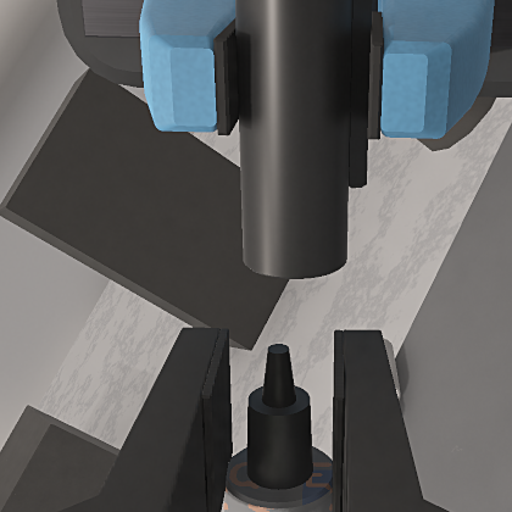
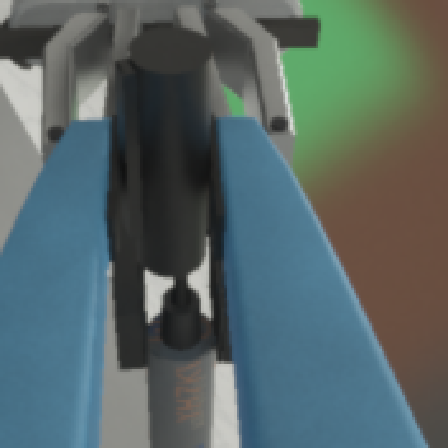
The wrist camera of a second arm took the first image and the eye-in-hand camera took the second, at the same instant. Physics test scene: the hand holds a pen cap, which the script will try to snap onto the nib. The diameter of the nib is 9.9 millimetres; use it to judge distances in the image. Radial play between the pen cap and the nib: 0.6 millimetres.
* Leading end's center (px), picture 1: (295, 260)
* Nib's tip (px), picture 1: (278, 348)
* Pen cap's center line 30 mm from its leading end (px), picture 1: (294, 31)
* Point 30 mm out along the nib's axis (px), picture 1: (275, 133)
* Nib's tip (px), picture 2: (180, 275)
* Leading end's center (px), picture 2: (171, 253)
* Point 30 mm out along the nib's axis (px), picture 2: (180, 171)
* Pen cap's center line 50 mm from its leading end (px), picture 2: (170, 50)
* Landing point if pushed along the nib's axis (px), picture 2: (171, 290)
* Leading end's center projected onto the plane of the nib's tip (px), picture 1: (295, 335)

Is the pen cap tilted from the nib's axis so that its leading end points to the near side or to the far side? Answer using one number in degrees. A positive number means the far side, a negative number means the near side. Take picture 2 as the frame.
1.5

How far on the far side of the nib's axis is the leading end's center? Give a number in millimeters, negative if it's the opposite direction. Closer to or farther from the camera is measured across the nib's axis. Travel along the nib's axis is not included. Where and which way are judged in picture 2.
-4.2

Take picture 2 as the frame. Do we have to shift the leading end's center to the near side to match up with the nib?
No

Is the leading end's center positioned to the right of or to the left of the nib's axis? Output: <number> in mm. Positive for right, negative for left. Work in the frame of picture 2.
-2.0

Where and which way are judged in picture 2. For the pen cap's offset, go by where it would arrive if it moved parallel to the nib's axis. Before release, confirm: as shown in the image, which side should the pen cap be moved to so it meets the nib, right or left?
Right

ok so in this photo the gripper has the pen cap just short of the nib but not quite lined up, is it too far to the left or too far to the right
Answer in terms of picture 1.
too far to the right

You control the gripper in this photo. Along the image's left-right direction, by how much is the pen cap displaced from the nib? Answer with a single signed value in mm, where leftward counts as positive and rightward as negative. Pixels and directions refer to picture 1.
-2.4 mm
